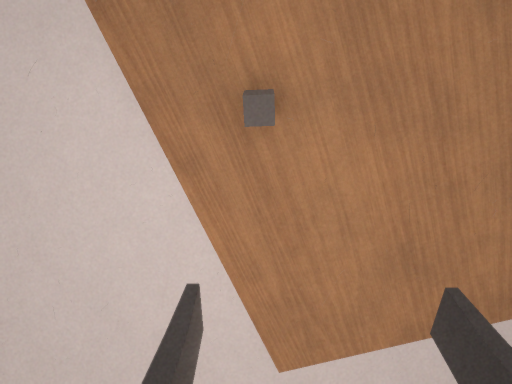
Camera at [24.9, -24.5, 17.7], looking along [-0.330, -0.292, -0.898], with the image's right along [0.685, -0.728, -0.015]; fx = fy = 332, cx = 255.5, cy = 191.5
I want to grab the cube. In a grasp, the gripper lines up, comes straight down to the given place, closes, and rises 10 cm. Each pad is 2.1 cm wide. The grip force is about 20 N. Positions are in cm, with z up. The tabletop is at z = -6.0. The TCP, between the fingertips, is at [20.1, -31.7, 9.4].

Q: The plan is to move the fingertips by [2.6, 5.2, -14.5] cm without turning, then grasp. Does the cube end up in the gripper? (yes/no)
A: yes
